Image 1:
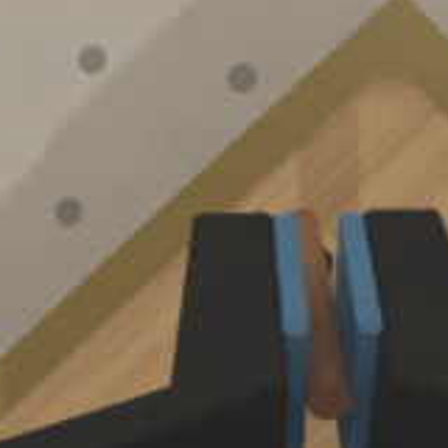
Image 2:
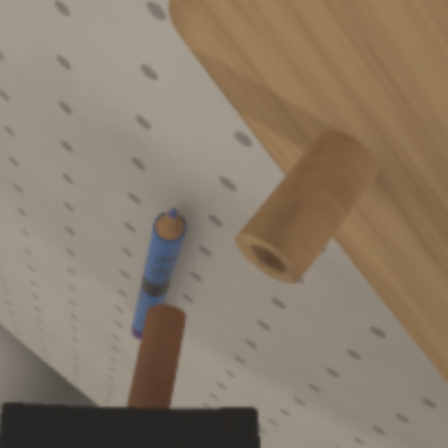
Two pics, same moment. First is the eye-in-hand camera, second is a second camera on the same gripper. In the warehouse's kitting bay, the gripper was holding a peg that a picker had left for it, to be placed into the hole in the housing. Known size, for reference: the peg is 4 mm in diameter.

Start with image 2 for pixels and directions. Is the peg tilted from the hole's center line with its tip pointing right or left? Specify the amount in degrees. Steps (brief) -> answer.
Tip at (166, 314)
10 mm back along its center line: (149, 399)
If it were straight, that would be at (101, 386)
The difference has a component of 45.0 px right
At about 10.23 px/mm, that's 45.0 / 10.23 = 4.4 mm
Its rear end leans asin(4.4 / 10) = 26° that way, so its tip points left
So: 26° left
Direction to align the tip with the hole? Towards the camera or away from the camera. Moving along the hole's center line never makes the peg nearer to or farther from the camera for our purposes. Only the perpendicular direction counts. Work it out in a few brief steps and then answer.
Tip at (166, 314), hole at (267, 259)
Gap along the axis ≈ 10.8 mm
Pushed straight in, it lands at (231, 238)
Its miss has a component of 4.6 px away from the camera
Scale that way ≈ 3.23 px/mm
Offset = 4.6 / 3.23 = 1.4 mm
So: Towards
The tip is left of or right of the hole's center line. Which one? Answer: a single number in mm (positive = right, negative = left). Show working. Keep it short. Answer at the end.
Tip at (166, 314), hole at (267, 259)
Gap along the axis ≈ 10.8 mm
Pushed straight in, it lands at (231, 238)
Its miss has a component of 40.4 px left
Scale that way ≈ 9.44 px/mm
Offset = 40.4 / 9.44 = 4.3 mm
So: -4.3
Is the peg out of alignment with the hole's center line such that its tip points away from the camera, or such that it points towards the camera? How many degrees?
19° away
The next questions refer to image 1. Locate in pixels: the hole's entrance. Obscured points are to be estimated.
(315, 263)
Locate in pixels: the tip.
(301, 224)
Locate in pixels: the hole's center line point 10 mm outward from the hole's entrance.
(305, 264)
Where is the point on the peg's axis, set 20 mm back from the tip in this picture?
(316, 321)
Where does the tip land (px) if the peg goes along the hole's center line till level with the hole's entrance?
(312, 226)
